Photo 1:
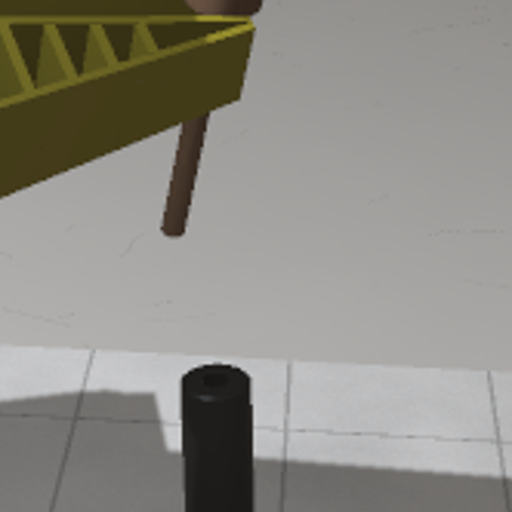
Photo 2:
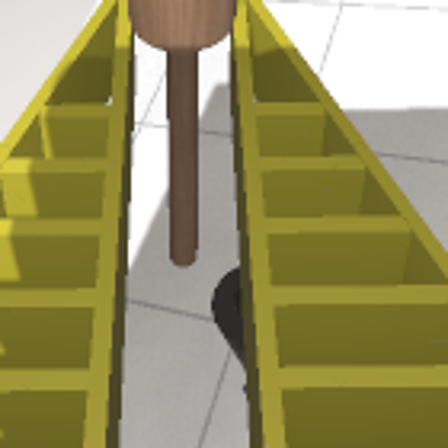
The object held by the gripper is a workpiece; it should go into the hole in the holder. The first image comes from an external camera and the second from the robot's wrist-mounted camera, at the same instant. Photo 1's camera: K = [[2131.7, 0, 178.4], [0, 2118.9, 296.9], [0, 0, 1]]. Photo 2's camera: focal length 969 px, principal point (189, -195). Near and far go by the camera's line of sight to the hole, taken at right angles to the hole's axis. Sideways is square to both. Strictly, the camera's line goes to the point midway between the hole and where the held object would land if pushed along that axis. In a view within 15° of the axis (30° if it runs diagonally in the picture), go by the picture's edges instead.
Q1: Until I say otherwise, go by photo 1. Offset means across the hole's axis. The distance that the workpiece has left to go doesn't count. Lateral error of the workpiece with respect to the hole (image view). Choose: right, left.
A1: Left

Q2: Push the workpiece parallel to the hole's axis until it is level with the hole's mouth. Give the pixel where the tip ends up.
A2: (178, 380)

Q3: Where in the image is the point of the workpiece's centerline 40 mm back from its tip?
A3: (211, 43)

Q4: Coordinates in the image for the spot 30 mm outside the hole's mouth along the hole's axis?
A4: (210, 229)

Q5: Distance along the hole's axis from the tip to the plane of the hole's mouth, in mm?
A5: 29.7 mm

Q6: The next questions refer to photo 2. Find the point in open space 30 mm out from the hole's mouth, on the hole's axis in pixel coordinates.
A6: (197, 213)

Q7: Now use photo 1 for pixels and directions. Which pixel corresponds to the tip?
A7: (172, 231)

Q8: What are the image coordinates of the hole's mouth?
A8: (215, 380)

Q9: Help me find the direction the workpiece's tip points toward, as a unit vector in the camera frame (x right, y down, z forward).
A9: [-0.16, 0.74, 0.66]

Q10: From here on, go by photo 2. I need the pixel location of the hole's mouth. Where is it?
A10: (246, 300)

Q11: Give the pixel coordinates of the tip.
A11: (183, 256)

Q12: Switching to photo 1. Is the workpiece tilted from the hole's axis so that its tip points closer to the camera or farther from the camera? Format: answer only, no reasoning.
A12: farther

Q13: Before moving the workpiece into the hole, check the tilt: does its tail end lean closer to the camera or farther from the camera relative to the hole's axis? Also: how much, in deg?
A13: closer, 14°

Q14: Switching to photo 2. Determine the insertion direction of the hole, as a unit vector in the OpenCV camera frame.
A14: [0.29, 0.75, 0.59]

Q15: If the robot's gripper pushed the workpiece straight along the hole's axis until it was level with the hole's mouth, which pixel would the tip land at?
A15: (235, 340)

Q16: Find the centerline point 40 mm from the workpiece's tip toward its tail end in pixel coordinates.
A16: (182, 66)

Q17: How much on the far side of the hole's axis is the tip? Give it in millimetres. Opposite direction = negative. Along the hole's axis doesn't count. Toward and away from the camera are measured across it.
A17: -4.3

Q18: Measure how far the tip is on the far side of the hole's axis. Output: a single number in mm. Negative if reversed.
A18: -4.3
